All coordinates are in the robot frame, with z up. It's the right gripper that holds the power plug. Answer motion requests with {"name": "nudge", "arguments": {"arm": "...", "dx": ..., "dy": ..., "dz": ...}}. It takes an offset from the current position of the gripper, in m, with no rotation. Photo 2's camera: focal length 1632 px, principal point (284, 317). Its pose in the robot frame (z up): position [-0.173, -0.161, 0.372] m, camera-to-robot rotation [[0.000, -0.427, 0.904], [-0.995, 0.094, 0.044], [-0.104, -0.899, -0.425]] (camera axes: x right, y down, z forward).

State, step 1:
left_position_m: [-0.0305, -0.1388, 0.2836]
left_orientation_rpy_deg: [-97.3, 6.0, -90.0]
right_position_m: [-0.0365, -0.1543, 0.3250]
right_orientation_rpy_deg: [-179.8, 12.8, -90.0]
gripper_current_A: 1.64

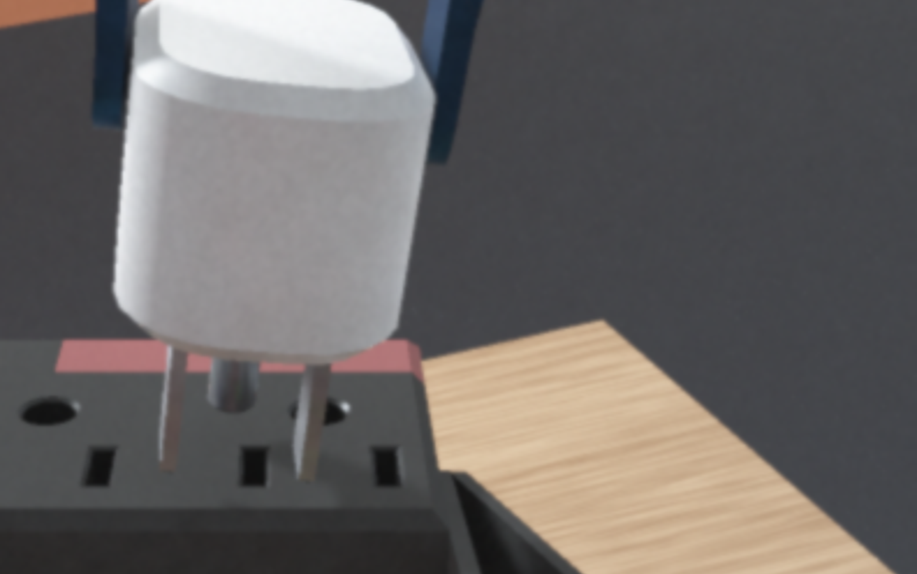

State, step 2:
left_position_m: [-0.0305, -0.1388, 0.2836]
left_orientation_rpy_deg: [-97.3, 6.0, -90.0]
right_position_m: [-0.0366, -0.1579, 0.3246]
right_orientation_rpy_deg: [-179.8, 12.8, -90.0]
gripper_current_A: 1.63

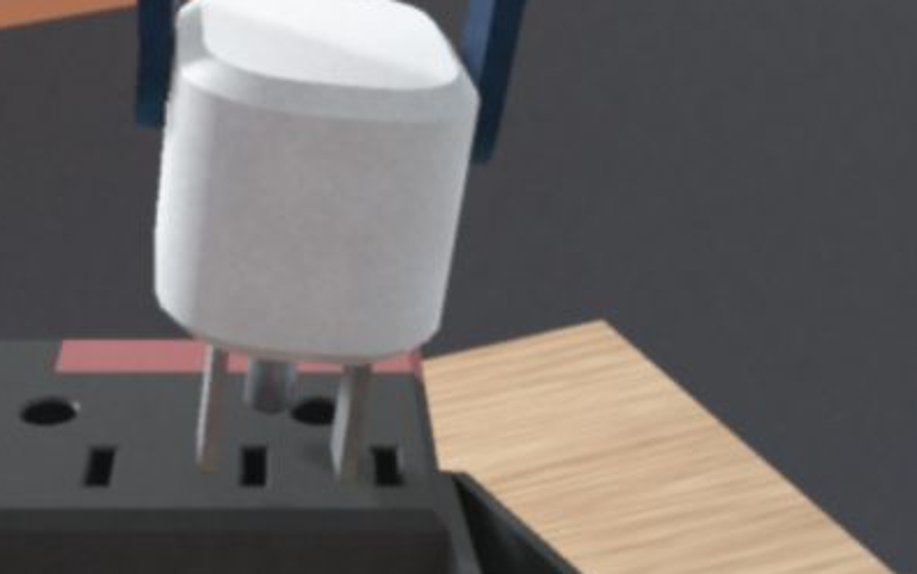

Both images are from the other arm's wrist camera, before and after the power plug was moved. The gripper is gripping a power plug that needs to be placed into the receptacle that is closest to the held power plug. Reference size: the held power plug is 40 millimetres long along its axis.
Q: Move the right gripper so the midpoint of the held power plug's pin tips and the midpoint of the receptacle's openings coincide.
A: {"name": "nudge", "arguments": {"arm": "right", "dx": 0.0043, "dy": -0.0045, "dz": -0.0035}}
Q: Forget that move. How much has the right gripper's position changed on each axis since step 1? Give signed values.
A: [-0.0001, -0.0036, -0.0004]
